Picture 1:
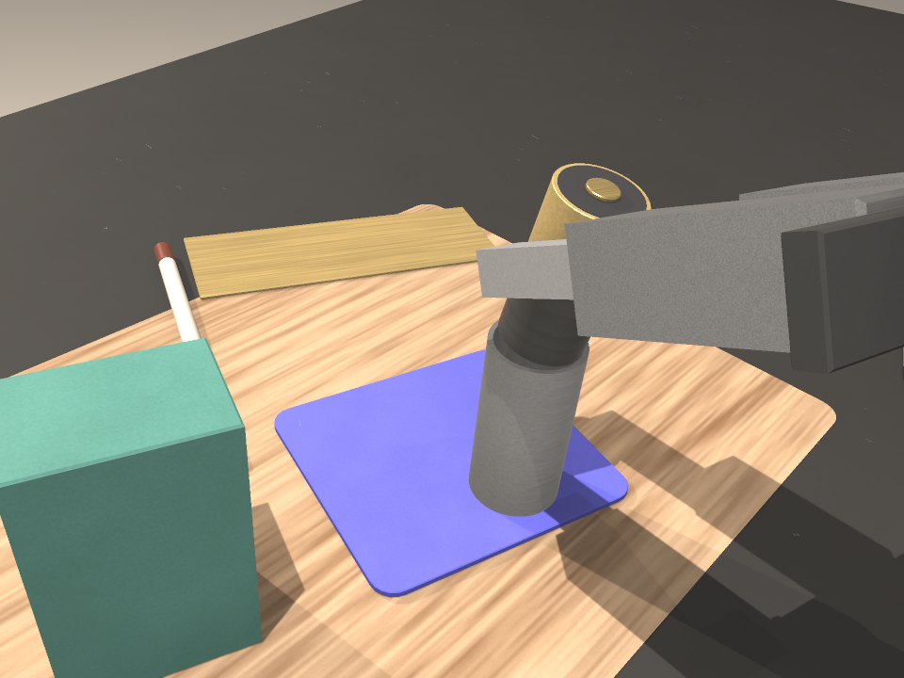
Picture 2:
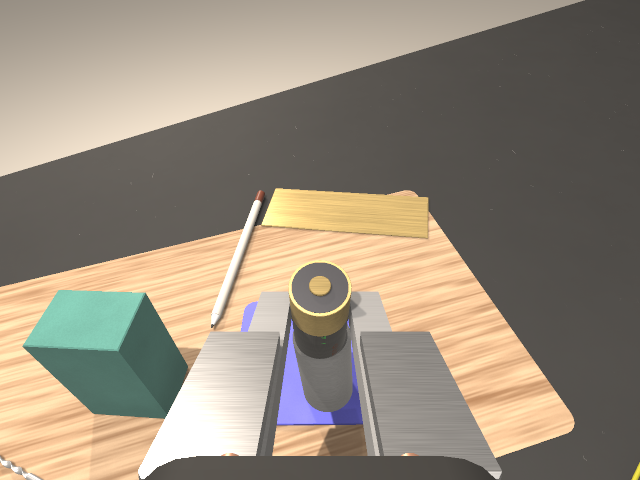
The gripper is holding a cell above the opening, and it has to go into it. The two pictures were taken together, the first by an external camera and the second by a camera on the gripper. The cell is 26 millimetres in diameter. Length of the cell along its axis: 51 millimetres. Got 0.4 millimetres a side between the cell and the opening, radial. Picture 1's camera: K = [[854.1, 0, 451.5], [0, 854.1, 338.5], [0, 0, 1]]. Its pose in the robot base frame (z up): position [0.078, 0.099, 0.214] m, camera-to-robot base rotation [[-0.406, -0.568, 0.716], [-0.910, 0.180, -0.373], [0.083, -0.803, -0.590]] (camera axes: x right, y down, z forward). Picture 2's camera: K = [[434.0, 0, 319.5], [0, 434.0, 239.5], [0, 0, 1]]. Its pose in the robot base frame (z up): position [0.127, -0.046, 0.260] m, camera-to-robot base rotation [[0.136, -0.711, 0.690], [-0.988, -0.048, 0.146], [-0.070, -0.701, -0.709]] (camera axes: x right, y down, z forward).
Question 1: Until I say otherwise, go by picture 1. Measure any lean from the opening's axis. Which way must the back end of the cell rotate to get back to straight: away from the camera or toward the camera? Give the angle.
Away from the camera, 5.0°
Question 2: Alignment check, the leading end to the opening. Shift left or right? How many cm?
Left, 0.04 cm
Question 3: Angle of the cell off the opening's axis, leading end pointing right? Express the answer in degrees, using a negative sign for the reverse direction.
-10.0
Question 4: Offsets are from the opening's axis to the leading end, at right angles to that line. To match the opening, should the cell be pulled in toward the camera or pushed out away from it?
Pushed out
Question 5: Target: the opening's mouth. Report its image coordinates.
[538, 341]
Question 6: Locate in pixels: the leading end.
[541, 334]
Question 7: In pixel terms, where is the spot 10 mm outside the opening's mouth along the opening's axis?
[543, 313]
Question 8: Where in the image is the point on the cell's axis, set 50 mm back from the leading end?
[602, 192]
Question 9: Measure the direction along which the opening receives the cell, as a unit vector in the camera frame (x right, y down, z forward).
[-0.08, 0.80, 0.59]
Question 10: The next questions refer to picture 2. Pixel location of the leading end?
[320, 333]
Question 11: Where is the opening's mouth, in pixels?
[321, 335]
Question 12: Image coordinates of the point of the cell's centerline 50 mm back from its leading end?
[320, 286]
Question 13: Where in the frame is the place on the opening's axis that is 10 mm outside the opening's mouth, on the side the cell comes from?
[320, 324]
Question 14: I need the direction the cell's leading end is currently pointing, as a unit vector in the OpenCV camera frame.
[0.00, 0.56, 0.83]
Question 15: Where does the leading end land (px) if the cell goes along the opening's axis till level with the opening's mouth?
[320, 337]
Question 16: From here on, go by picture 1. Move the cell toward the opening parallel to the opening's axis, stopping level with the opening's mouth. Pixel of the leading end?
[539, 344]
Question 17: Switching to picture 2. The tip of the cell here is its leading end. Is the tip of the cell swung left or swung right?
It's swung left.
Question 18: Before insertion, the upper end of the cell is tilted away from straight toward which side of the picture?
Right
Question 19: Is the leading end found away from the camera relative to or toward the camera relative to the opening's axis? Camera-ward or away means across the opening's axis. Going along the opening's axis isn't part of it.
Toward
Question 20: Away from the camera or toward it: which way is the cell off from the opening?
toward
